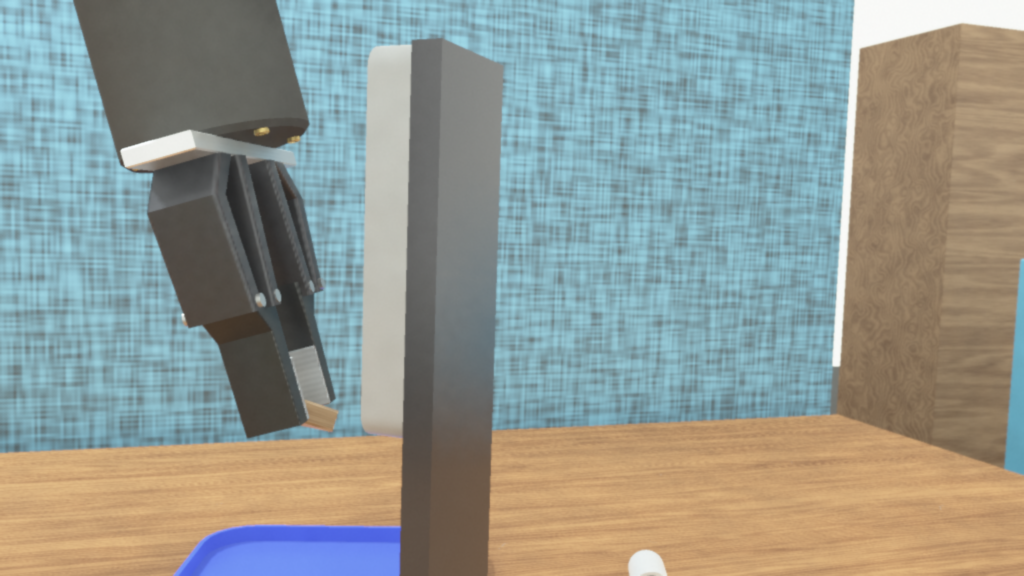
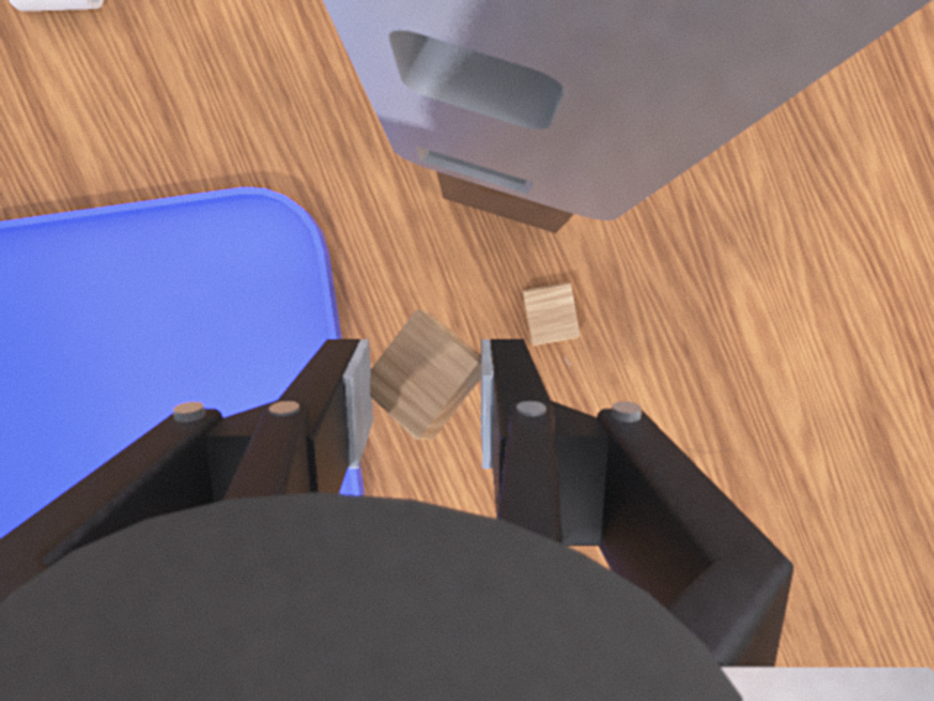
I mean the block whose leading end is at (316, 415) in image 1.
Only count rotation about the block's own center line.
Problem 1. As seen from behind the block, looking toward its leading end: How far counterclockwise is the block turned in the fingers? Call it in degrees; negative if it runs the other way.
26

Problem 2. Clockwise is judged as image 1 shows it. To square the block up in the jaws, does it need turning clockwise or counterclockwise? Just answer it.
counterclockwise

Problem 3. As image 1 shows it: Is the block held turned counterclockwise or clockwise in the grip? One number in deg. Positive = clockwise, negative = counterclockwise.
26
